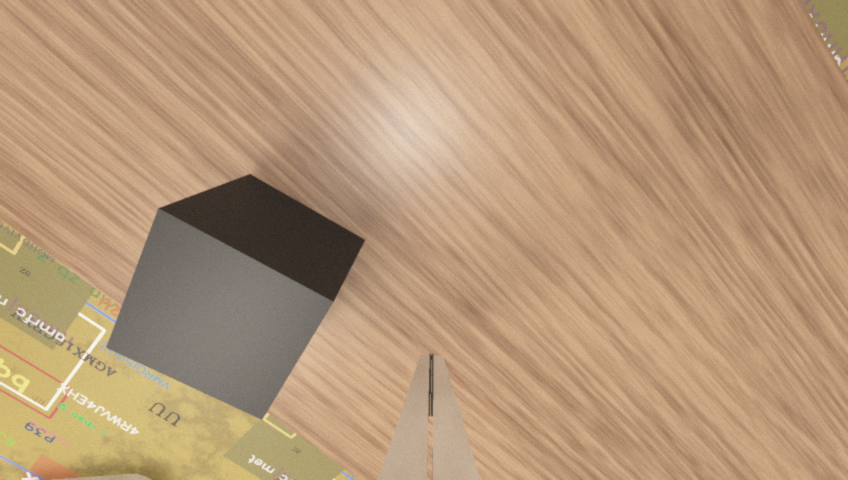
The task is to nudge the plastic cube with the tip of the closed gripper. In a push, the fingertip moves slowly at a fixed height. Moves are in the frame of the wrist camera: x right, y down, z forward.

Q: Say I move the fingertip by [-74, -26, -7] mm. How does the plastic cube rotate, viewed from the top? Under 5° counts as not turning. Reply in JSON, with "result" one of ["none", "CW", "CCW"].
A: {"result": "CW"}

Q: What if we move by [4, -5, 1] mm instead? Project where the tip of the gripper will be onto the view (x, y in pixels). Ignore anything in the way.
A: [441, 349]

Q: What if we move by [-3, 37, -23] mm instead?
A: [424, 477]
